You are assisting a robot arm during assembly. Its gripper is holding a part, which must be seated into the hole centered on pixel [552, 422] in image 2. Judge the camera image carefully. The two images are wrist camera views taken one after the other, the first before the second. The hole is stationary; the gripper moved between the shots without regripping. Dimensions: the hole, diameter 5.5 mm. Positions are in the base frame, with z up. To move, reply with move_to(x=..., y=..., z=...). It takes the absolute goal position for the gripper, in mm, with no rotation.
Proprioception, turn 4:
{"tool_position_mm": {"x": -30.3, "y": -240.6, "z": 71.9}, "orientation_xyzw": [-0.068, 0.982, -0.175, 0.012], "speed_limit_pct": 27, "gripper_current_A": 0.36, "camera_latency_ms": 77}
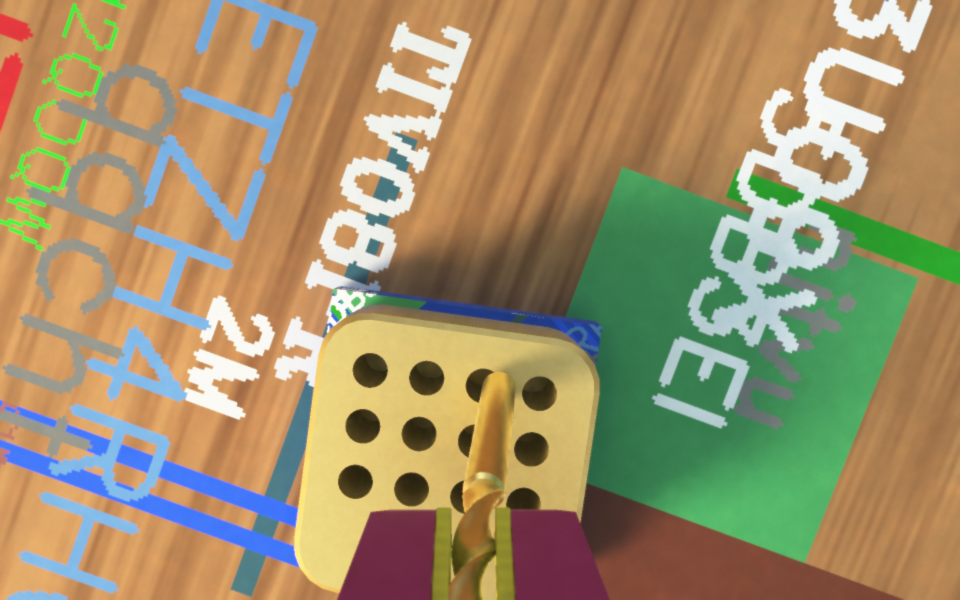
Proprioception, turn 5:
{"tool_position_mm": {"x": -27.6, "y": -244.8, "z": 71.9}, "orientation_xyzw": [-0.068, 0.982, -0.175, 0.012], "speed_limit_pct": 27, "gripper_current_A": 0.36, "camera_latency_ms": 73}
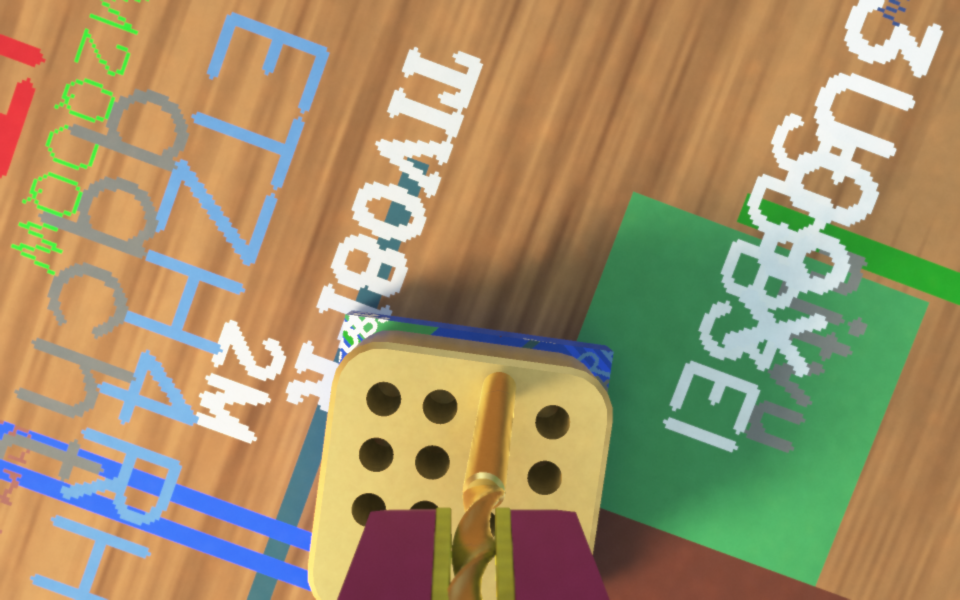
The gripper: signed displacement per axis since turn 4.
{"x": 2.7, "y": -4.2, "z": 0.0}
